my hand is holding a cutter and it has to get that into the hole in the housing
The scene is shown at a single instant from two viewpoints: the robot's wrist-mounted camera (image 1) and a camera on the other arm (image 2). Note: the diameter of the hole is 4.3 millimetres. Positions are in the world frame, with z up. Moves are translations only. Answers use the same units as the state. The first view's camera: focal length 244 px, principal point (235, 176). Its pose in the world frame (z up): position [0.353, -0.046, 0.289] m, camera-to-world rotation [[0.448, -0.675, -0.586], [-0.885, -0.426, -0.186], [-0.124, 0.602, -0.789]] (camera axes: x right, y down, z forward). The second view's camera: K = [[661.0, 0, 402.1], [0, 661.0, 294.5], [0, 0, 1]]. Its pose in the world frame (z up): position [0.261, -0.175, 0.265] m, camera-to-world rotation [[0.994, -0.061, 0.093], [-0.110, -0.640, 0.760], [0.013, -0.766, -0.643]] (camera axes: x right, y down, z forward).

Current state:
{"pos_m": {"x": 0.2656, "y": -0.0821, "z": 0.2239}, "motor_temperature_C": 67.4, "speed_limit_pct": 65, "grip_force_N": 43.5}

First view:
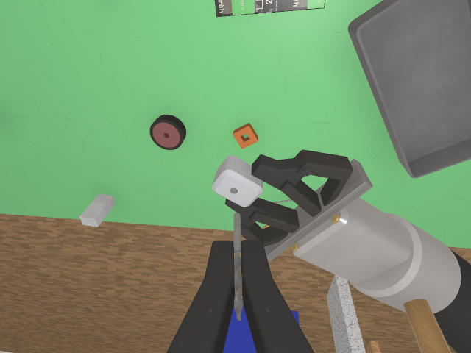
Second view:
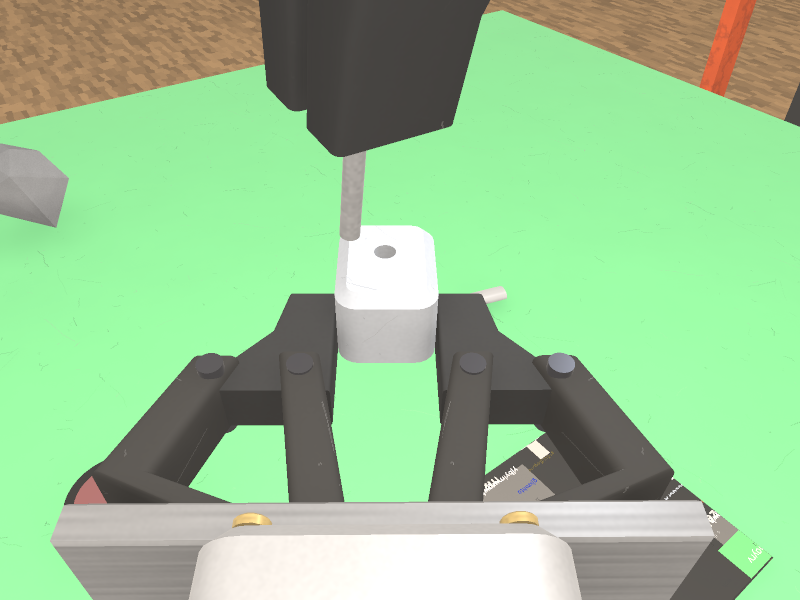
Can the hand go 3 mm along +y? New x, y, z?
{"x": 0.2656, "y": -0.0791, "z": 0.2239}
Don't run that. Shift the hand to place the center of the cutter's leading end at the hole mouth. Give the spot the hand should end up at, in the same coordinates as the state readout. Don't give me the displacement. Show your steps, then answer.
Now at {"x": 0.2656, "y": -0.0821, "z": 0.2239}
Move by {"x": 0.0068, "y": 0.0065, "z": -0.0087}
x: 0.2656 + 0.0068 = 0.2724
y: -0.0821 + 0.0065 = -0.0756
z: 0.2239 - 0.0087 = 0.2152
=> {"x": 0.2724, "y": -0.0756, "z": 0.2152}
